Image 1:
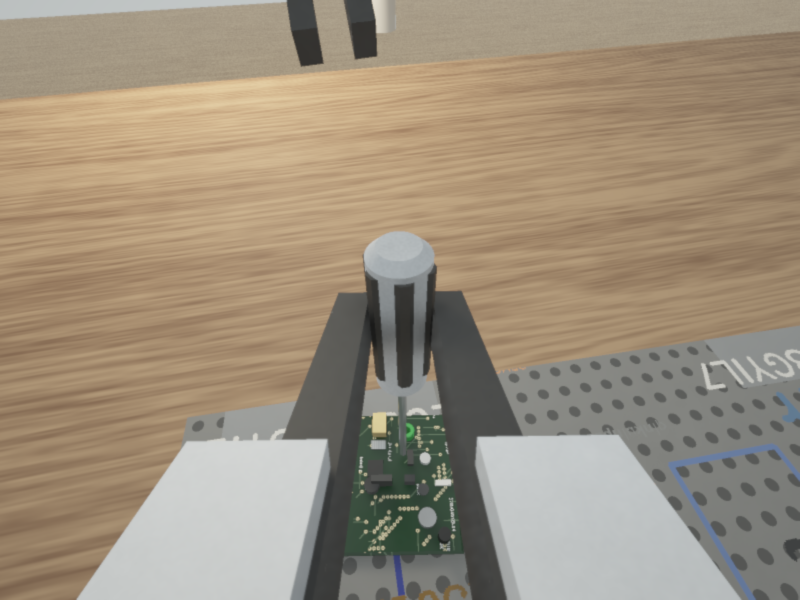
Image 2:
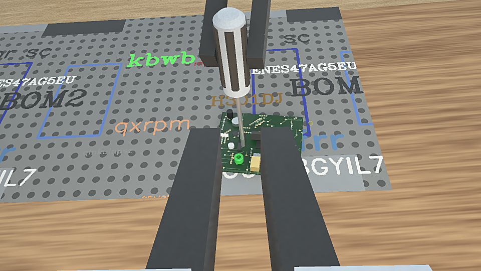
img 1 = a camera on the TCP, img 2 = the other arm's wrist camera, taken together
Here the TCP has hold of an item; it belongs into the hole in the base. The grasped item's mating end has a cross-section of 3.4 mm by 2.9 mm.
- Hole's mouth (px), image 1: [406, 430]
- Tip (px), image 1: [403, 452]
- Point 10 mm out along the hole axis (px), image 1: [406, 421]
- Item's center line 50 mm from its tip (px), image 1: [402, 399]
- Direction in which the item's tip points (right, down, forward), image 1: [0.01, 0.70, 0.72]
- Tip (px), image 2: [243, 145]
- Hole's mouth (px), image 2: [238, 156]
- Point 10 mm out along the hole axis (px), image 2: [237, 149]
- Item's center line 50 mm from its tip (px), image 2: [238, 105]
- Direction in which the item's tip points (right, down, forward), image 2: [0.07, 0.59, 0.80]
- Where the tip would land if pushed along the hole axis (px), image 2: [243, 145]
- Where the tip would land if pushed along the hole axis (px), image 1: [403, 452]
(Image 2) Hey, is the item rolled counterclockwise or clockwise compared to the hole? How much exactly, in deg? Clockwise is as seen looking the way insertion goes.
Hard to tell from this view: probably between 30.0 deg clockwise and 7.0 deg counterclockwise. A closer look or another angle would help.
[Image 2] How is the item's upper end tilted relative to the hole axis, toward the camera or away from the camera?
Toward
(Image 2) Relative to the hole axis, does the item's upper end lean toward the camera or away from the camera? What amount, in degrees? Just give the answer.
Toward, 2.6 deg
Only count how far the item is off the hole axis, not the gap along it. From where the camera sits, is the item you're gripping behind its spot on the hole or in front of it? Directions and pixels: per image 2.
Behind
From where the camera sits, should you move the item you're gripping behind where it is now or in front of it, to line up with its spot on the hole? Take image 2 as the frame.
In front
